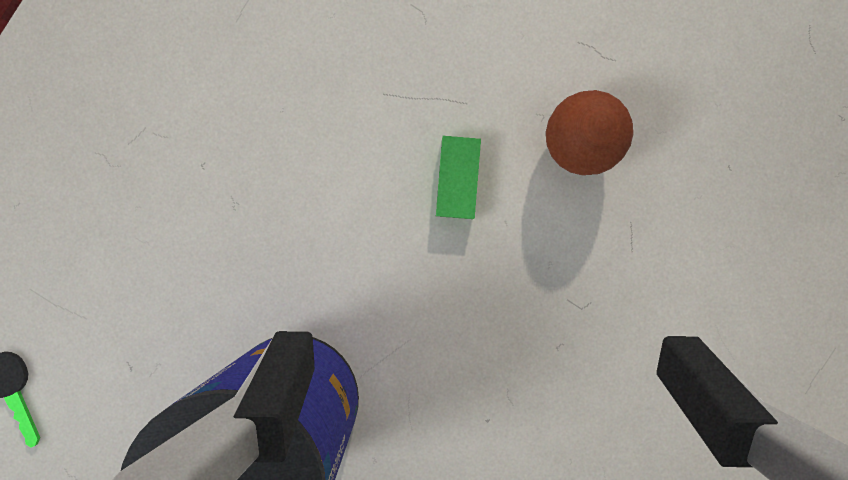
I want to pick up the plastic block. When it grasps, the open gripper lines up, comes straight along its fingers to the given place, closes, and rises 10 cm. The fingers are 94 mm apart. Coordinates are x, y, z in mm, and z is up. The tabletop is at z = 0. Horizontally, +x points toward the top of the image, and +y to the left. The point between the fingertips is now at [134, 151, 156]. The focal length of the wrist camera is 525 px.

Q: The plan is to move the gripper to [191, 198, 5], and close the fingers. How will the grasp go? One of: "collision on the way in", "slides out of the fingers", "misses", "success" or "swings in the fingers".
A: collision on the way in

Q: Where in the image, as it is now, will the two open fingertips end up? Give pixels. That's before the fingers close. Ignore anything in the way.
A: [283, 188] and [452, 191]

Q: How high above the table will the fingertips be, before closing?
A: 5 mm

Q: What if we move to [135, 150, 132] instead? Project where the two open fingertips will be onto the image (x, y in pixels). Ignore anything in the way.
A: [334, 332] and [630, 336]

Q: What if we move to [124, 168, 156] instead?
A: [252, 388] and [597, 392]

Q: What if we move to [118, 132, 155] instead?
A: [386, 409] and [728, 413]

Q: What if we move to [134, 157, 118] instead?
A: [318, 328] and [591, 331]

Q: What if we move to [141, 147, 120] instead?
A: [349, 308] and [625, 312]

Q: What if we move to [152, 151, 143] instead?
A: [322, 280] and [639, 285]

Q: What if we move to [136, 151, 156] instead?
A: [314, 344] and [658, 348]
